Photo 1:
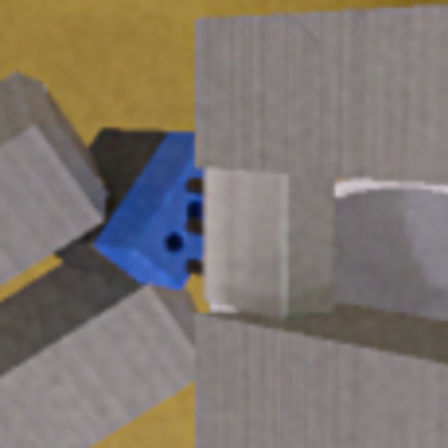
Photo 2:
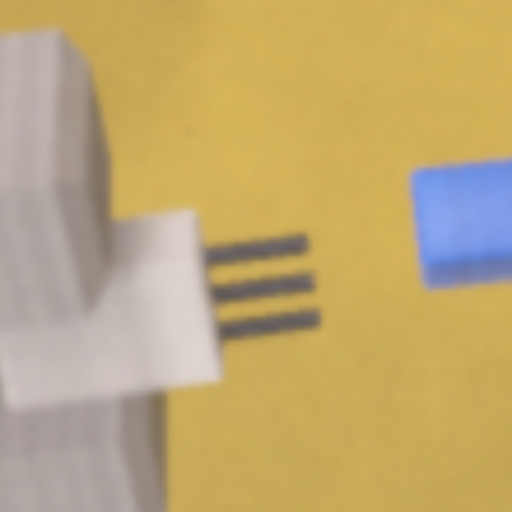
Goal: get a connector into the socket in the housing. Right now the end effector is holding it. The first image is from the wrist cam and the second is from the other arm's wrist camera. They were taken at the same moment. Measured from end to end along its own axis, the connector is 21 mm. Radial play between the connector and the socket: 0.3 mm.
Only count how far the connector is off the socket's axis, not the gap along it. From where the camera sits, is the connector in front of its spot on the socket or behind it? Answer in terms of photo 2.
in front

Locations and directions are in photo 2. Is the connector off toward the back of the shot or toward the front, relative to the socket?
Toward the front

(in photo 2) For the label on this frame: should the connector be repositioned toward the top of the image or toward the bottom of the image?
Top

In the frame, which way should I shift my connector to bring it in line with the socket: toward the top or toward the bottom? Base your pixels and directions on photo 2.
top
